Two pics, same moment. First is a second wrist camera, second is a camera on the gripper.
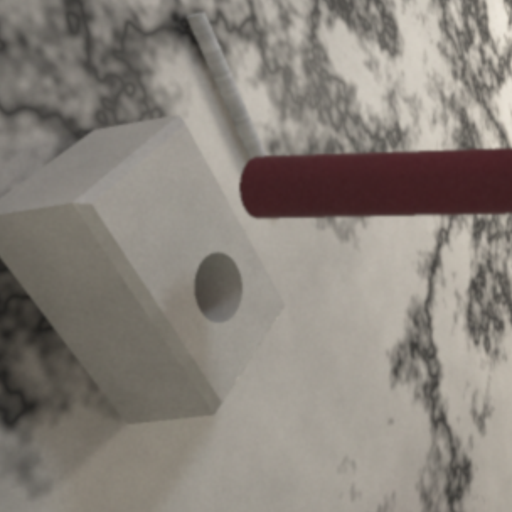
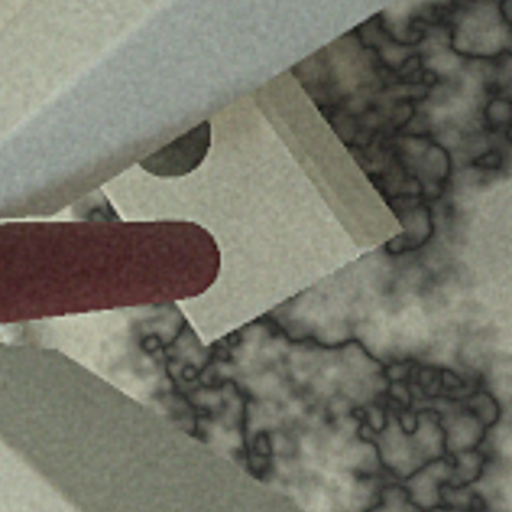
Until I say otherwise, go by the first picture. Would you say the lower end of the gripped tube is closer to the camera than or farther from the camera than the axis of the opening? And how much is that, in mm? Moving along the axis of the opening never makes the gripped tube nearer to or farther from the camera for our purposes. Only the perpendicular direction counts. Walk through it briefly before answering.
The first picture: tip at (259,187), opening at (219,287)
The second picture: tip at (181,259), opening at (168,135)
Let g be the gap along the axis, d the offset away from the first picture's camera, and s the offset downward in the first picture
s ≈ -22.5 mm
In the first picture it looks 10.0 mm out along the axis: 0.8 g + 0.6 d + 0.04 s = 10.0
In the second picture it looks 1.7 mm out along the axis: 0.37 g + 0.92 d - 0.11 s = 1.7
Solving: g = 20.4 mm, d = -9.1 mm
=> 9.1 mm closer
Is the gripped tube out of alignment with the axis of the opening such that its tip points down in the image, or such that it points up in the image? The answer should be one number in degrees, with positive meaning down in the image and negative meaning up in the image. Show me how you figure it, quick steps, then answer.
Tip at (259,187)
50 mm back along its center line: (462,182)
If it were straight, that would be at (460,155)
The difference has a component of 26.8 px down in the image
At about 4.44 px/mm, that's 26.8 / 4.44 = 6.0 mm
Its rear end leans asin(6.0 / 50) = 7° that way, so its tip points up in the image
=> -7
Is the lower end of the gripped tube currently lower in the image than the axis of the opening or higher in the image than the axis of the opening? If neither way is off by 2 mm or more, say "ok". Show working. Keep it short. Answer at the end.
Tip at (259,187), opening at (219,287)
Gap along the axis ≈ 20.8 mm
Pushed straight in, it lands at (181,199)
Its miss has a component of 92.1 px up in the image
Scale that way ≈ 4.09 px/mm
Offset = 92.1 / 4.09 = 22.5 mm
=> higher
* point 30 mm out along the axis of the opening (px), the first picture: (329,272)
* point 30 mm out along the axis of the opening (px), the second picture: (106,147)
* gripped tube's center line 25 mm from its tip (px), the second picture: (126,263)
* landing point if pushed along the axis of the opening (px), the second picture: (220,244)
